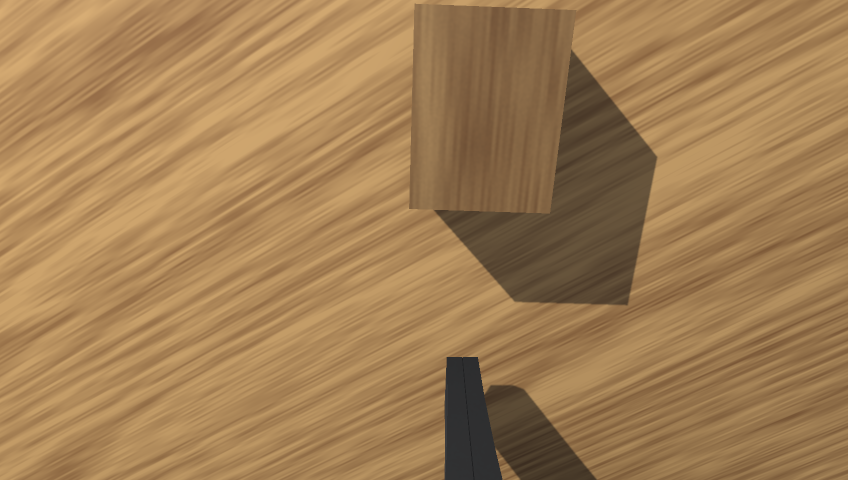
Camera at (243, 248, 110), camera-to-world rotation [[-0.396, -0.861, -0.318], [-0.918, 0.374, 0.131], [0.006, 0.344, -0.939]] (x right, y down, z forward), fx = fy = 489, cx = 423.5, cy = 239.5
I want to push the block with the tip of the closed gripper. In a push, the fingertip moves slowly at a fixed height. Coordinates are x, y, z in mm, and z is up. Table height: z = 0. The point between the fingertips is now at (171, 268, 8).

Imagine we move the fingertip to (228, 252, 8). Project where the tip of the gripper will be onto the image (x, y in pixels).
(433, 140)

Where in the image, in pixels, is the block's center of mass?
(480, 110)

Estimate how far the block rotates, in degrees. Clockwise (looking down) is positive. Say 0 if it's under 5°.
21
